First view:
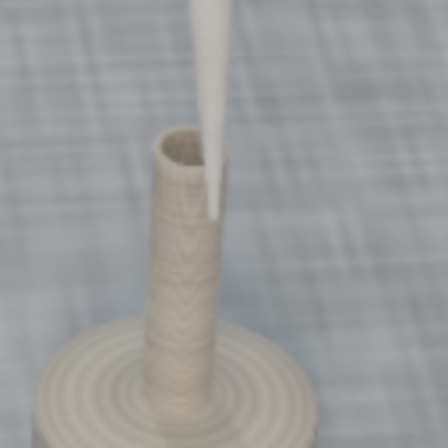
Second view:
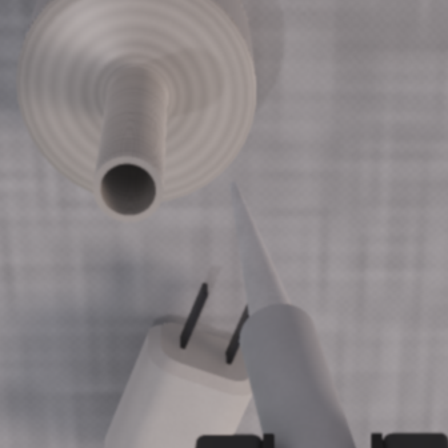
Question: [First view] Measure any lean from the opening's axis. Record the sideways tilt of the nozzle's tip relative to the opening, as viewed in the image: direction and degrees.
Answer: Right, 3°

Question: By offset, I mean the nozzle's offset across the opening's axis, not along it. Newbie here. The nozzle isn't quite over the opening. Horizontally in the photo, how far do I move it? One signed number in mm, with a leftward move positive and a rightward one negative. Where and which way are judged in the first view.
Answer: +5 mm

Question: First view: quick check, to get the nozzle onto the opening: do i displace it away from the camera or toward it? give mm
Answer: away from the camera, 19 mm

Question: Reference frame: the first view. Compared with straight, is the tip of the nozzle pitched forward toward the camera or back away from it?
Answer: The tip is pitched back away from the camera.
